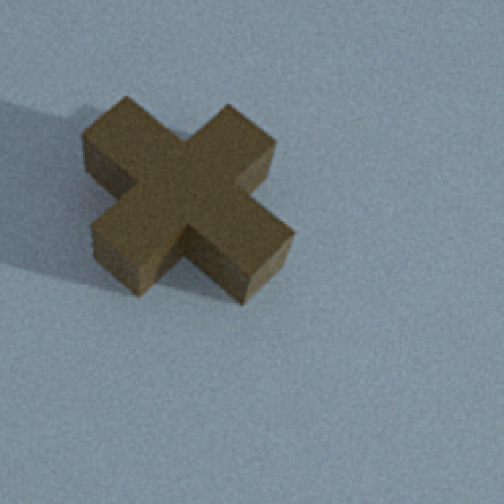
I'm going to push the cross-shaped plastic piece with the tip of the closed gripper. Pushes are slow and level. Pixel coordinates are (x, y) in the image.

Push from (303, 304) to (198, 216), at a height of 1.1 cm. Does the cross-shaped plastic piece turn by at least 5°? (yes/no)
no
